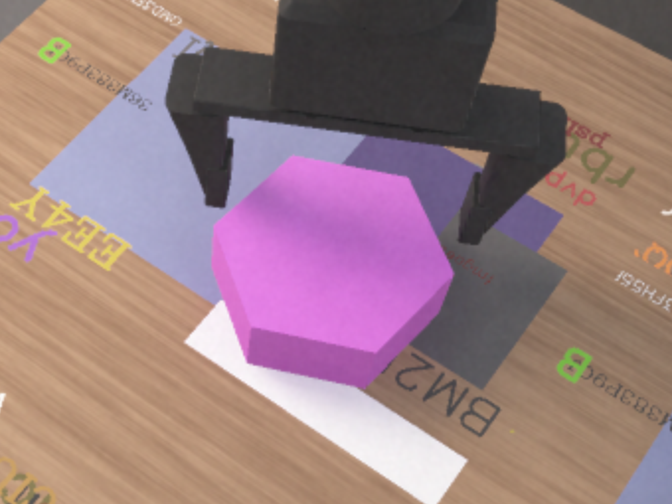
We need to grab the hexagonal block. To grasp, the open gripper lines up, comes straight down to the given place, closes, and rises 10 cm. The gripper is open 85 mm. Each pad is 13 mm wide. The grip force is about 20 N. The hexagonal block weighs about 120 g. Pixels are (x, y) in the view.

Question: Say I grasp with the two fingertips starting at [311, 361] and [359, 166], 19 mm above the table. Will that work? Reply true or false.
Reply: true
